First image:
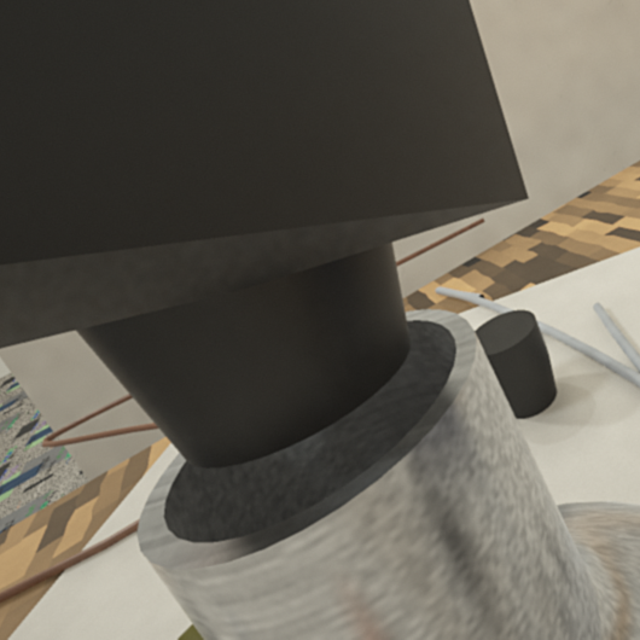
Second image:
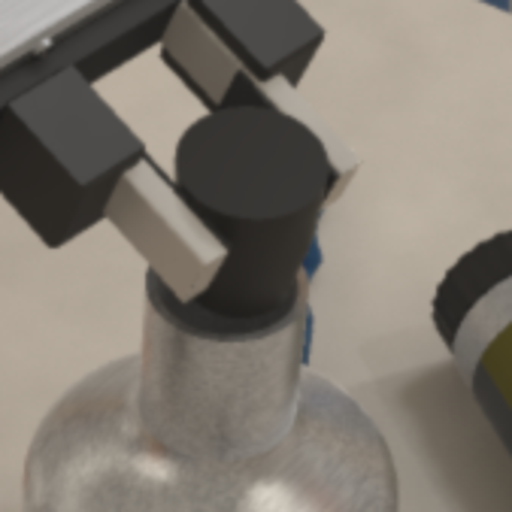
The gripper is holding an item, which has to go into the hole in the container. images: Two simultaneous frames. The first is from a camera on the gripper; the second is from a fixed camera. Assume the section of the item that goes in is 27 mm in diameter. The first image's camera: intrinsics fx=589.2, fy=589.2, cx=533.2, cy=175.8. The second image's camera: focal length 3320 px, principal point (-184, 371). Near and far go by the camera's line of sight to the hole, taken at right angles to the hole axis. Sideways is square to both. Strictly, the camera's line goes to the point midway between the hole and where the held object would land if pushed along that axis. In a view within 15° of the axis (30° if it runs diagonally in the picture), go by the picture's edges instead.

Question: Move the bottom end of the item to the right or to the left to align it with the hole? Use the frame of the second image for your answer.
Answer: left
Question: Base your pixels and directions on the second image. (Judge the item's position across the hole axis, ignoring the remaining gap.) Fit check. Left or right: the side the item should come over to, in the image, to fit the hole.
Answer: Left
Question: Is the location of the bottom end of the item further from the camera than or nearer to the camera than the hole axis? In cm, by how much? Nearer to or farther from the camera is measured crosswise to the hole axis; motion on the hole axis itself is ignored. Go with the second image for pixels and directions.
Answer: 0.0 cm
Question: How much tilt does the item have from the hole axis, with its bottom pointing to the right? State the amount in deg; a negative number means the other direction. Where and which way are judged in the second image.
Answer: -2
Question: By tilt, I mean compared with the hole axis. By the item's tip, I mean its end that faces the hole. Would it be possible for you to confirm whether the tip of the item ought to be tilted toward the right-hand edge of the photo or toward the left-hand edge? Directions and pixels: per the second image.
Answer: It ought to be tilted toward the right-hand edge.
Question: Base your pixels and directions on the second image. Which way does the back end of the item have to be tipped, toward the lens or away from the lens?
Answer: Away from the lens
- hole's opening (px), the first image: (319, 408)
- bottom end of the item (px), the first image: (304, 386)
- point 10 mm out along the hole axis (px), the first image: (268, 318)
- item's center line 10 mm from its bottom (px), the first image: (262, 292)
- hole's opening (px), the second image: (227, 284)
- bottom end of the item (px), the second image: (237, 276)
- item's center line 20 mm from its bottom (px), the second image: (246, 206)
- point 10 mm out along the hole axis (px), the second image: (230, 246)
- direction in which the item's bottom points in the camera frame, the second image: [0.01, 0.64, 0.77]
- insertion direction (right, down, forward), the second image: [0.03, 0.70, 0.71]
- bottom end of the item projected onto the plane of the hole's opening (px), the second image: (236, 284)
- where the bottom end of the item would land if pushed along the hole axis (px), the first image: (313, 403)
